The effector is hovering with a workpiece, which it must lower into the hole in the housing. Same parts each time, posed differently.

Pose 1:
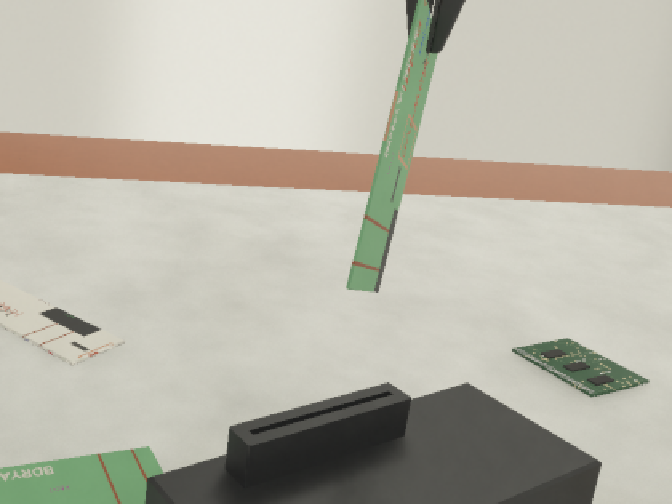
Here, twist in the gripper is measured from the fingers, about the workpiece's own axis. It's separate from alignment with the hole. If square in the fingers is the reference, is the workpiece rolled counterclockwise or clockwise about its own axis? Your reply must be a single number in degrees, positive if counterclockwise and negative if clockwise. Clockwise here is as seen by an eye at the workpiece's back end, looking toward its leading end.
0

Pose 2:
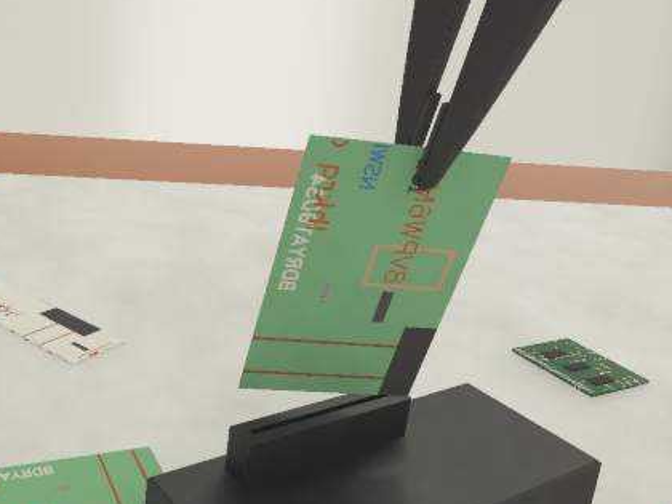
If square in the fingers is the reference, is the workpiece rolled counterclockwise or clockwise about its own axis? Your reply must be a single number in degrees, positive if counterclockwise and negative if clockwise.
-30

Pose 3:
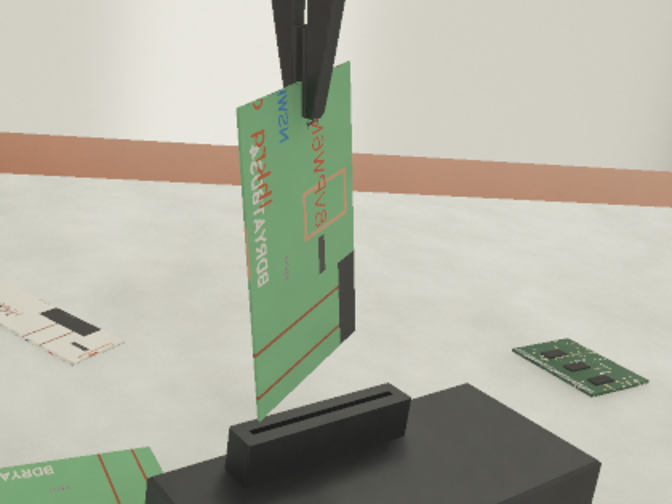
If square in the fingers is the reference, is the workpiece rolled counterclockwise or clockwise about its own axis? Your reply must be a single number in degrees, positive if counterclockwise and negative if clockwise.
20

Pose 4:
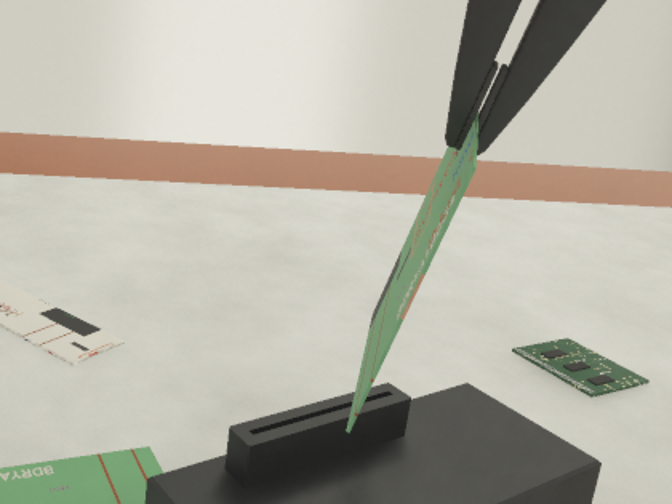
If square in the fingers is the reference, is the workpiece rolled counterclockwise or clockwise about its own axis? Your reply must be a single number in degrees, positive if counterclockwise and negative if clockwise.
0

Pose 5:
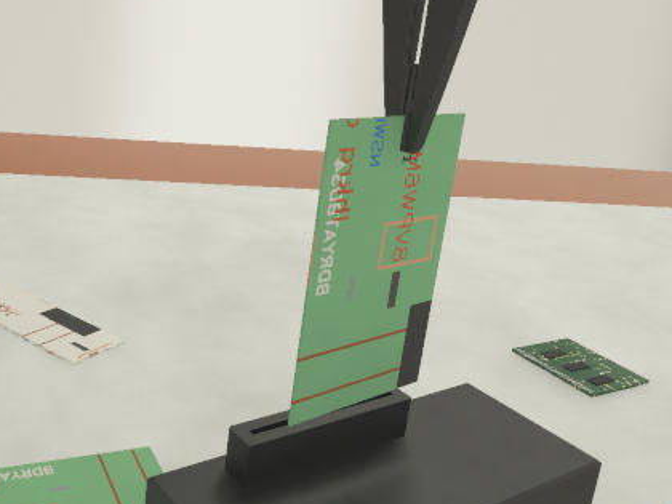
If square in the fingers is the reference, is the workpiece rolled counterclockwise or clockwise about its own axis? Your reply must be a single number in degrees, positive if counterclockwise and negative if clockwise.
0

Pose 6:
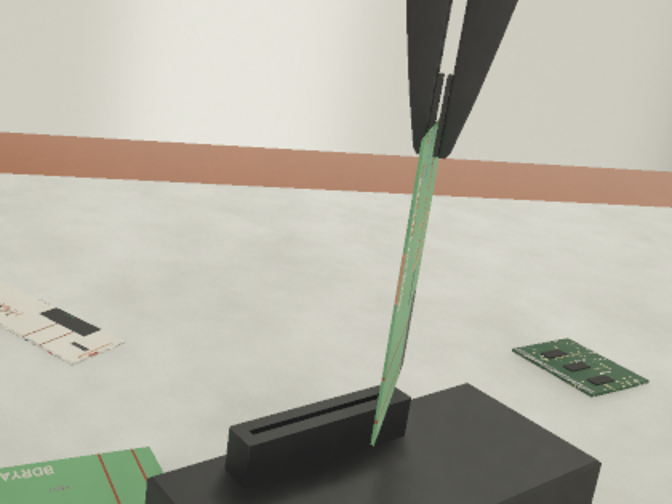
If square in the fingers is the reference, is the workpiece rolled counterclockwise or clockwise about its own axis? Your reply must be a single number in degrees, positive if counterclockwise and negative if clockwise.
0

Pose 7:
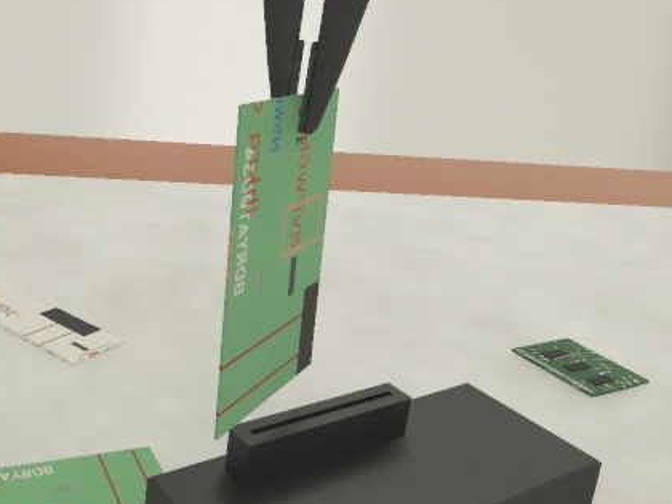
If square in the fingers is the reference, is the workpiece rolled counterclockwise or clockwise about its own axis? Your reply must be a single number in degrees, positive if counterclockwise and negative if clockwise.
-18

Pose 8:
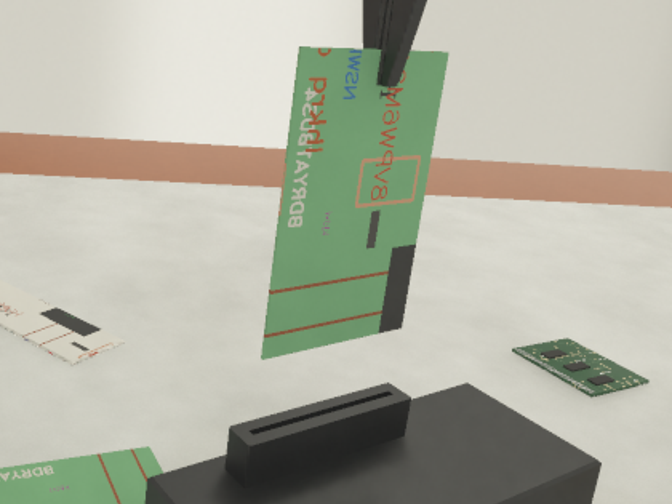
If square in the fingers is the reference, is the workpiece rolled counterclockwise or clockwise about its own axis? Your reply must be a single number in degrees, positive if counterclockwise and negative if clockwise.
0
